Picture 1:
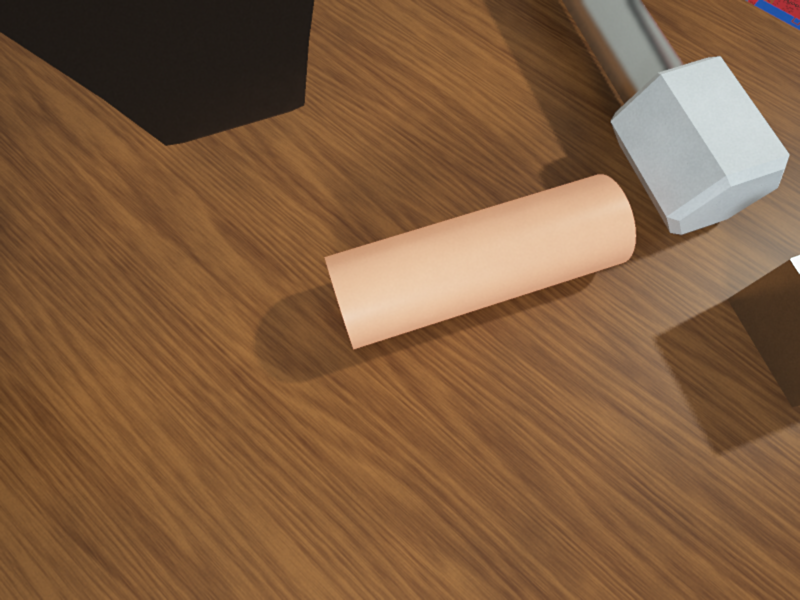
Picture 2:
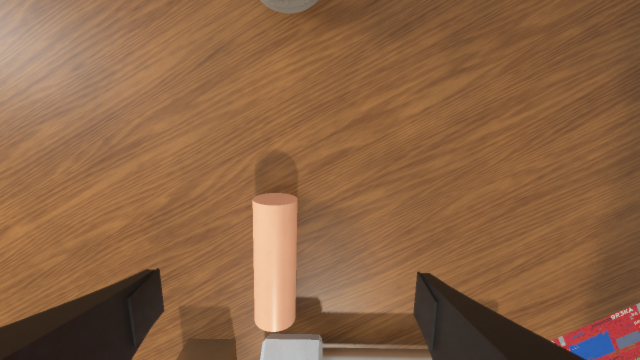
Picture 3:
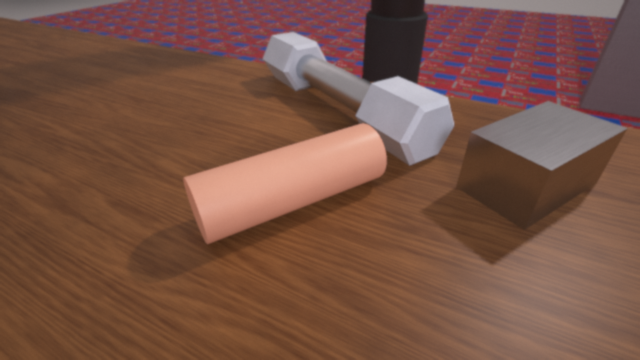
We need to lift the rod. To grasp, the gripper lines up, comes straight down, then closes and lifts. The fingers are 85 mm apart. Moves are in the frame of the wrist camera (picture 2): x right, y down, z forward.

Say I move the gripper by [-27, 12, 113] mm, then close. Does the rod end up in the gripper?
No

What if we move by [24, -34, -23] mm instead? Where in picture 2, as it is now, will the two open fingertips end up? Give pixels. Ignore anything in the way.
[209, 192] and [537, 197]

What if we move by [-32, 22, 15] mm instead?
[100, 331] and [319, 334]
